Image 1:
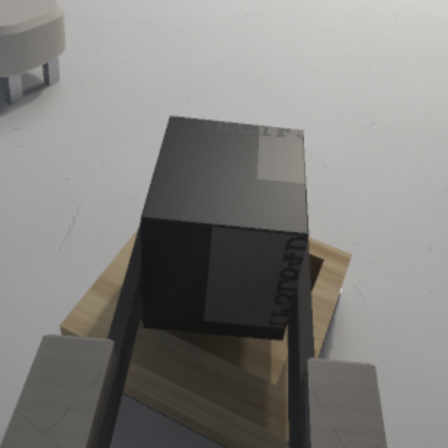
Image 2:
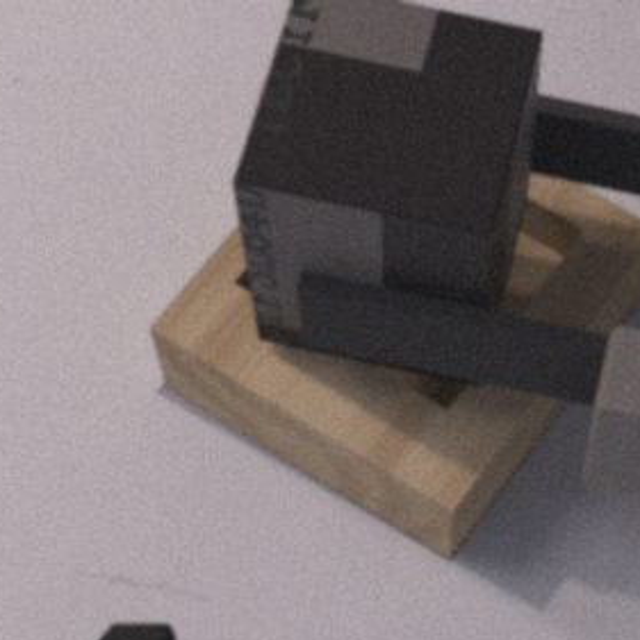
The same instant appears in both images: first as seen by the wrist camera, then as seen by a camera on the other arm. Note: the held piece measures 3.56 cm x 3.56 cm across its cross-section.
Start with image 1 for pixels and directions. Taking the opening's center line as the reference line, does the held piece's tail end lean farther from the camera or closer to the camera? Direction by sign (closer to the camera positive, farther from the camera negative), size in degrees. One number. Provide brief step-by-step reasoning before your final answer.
Leading end at (220, 275)
30 mm back along its center line: (228, 200)
If it were straight, that would be at (228, 200)
The difference has a component of 0.0 px farther from the camera
At about 2.99 px/mm, that's 0.0 / 2.99 = 0.0 mm
Its tail end leans asin(0.0 / 30) = 0° that way
So: 0

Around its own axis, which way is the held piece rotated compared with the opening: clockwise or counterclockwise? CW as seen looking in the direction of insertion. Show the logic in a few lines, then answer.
Across its leading end, its midline runs from (158, 269) to (281, 281)
Matched to the opening, that would run from (166, 251) to (277, 300)
So it's rolled about 21° counterclockwise
So: counterclockwise

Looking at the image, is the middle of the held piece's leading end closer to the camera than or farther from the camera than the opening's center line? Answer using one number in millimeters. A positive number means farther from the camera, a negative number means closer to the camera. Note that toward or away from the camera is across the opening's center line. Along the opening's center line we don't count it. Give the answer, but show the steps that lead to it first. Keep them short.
Image 1: leading end at (220, 275), opening at (234, 285)
Image 2: leading end at (396, 271), opening at (411, 255)
Let g be the gap along the axis, d the offset away from image 1's camera, and s the offset to the right in image 1
s ≈ -4.5 mm
In image 1 it looks 2.0 mm out along the axis: 0.58 g + 0.82 d + 0.02 s = 2.0
In image 2 it looks -2.6 mm across the axis (right is positive): -0.97 d + 0.26 s = -2.6
Solving: g = 1.5 mm, d = 1.5 mm
So: 1.5

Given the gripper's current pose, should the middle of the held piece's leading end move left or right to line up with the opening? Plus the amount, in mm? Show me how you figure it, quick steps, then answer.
Leading end at (220, 275), opening at (234, 285)
Gap along the axis ≈ 1.6 mm
Pushed straight in, it lands at (219, 279)
Its miss has a component of 15.8 px left
Scale that way ≈ 3.55 px/mm
Offset = 15.8 / 3.55 = 4.5 mm
So: right, 4.5 mm

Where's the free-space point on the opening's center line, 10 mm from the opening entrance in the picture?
(237, 262)

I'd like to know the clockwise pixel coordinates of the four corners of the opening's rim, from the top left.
(204, 210), (324, 259), (275, 385), (130, 315)

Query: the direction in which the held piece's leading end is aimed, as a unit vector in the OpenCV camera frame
[-0.12, 0.81, 0.57]

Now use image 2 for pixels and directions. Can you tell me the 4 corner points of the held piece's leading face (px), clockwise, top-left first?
(316, 160), (524, 205), (479, 386), (262, 339)

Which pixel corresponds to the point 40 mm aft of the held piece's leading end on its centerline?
(391, 107)

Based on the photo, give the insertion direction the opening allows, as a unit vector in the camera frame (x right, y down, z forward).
[-0.07, 0.35, 0.94]

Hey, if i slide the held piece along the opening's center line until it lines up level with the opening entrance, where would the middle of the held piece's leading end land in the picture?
(396, 276)
